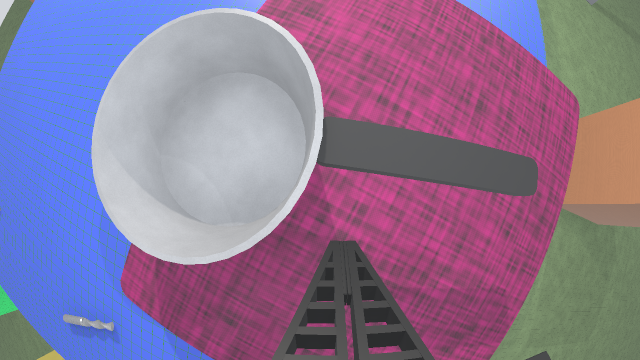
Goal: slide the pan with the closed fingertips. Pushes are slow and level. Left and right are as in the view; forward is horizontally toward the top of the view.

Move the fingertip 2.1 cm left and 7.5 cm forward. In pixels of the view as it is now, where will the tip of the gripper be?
(299, 93)

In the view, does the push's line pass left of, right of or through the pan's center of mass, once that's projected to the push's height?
Right of it

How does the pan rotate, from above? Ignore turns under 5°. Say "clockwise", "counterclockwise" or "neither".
counterclockwise
